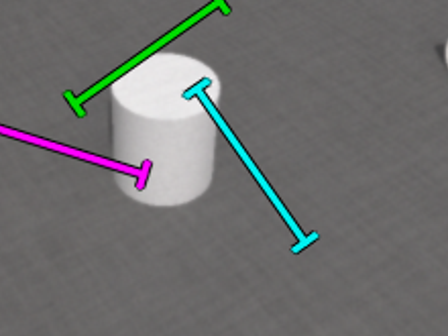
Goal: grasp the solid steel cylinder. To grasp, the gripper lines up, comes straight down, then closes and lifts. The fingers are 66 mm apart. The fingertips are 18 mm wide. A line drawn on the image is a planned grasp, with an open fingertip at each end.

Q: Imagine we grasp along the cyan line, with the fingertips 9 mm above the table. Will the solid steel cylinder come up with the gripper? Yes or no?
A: No
